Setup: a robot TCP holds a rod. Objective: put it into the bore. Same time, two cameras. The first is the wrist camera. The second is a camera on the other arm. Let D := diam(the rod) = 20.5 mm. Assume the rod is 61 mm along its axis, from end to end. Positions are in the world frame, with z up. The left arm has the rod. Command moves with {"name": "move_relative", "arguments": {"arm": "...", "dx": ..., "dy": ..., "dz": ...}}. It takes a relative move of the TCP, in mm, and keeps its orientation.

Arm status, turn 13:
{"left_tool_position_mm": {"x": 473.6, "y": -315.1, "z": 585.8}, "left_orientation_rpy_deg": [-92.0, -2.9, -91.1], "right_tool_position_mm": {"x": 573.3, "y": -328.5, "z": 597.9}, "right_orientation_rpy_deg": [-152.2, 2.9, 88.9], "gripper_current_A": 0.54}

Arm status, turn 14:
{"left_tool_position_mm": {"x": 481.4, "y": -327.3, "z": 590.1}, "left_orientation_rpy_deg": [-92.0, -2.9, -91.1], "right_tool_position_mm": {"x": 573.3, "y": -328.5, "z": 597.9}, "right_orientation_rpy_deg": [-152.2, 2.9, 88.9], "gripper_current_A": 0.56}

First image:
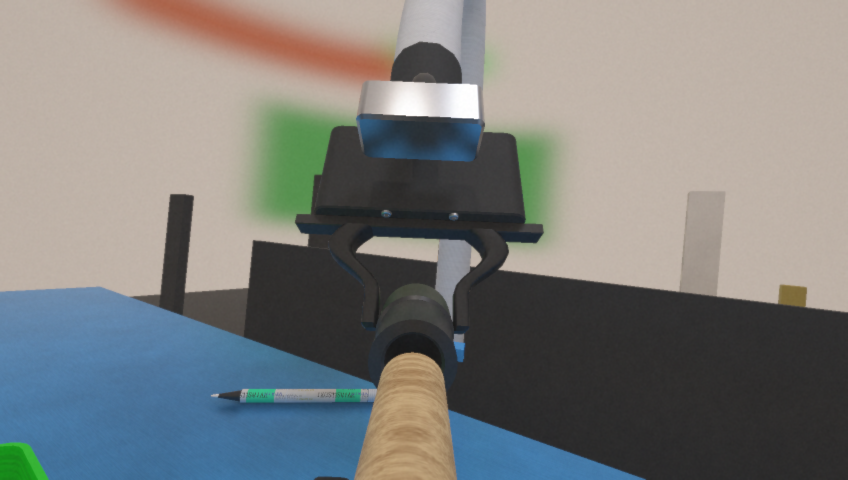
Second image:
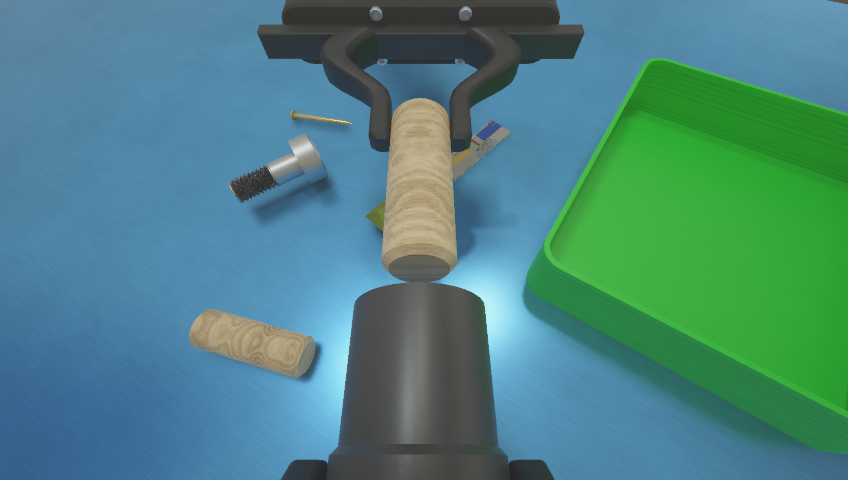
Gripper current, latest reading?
0.56 A
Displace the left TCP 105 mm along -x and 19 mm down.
{"name": "move_relative", "arguments": {"arm": "left", "dx": -105.0, "dy": 0.0, "dz": -19.0}}
